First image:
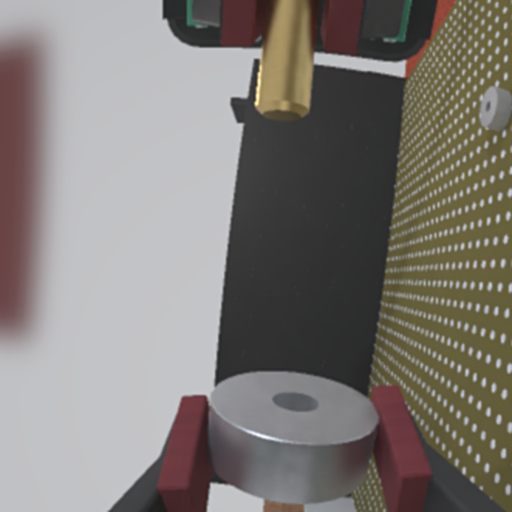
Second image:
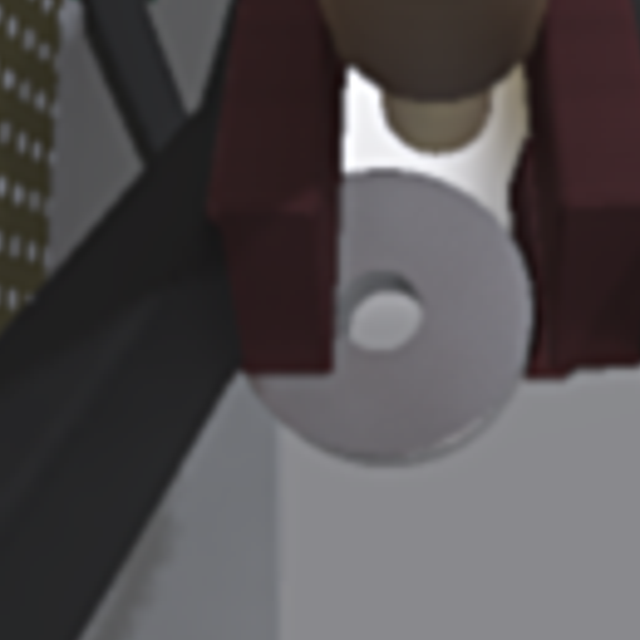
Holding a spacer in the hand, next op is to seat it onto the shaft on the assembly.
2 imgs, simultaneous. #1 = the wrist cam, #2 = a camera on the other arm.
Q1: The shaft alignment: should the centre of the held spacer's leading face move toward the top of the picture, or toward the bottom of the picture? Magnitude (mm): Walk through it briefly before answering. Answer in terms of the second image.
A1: Leading end at (379, 309), shaft at (436, 105)
Gap along the axis ≈ 69.8 mm
Pushed straight on, it lands at (351, 241)
Its miss has a component of 136.6 px toward the bottom of the picture
Scale that way ≈ 9.29 px/mm
Offset = 136.6 / 9.29 = 14.7 mm
Answer: up, 14.7 mm
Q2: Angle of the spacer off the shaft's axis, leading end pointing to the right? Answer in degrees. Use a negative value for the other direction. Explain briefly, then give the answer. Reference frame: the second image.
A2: Leading end at (379, 309)
10 mm back along its center line: (385, 322)
If it were straight, that would be at (382, 316)
The difference has a component of 3.0 px to the right
At about 6.39 px/mm, that's 3.0 / 6.39 = 0.5 mm
Its back end leans asin(0.5 / 10) = 3° that way, so its leading end points to the left
Answer: -3
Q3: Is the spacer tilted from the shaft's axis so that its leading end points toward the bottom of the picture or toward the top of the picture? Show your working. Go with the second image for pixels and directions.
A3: Leading end at (379, 309)
10 mm back along its center line: (385, 322)
If it were straight, that would be at (382, 316)
The difference has a component of 5.8 px toward the bottom of the picture
At about 6.26 px/mm, that's 5.8 / 6.26 = 0.9 mm
Its back end leans asin(0.9 / 10) = 5° that way, so its leading end points toward the top of the picture
Answer: up
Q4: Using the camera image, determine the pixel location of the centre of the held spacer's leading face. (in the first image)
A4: (295, 401)
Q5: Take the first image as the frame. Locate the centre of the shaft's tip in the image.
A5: (281, 115)
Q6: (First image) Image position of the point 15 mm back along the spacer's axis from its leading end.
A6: (288, 450)
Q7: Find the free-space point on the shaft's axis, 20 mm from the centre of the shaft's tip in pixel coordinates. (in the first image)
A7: (274, 201)
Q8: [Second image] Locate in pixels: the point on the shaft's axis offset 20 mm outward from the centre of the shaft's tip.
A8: (437, 145)
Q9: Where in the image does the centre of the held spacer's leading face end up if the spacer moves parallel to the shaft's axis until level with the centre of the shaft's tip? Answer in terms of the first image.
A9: (318, 135)
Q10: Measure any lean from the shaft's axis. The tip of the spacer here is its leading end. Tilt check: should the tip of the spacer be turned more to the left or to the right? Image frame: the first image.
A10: left
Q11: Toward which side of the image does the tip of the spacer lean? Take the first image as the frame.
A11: Right
